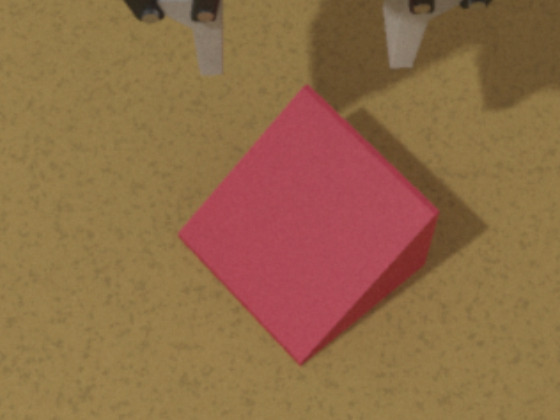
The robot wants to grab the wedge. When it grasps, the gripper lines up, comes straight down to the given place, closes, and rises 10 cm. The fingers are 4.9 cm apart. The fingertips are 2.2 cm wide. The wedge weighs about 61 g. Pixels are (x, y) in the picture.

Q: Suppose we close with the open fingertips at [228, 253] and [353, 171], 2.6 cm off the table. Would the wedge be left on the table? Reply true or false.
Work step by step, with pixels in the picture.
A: Way in: a finger hits the wedge at [340, 125].
Answer: true
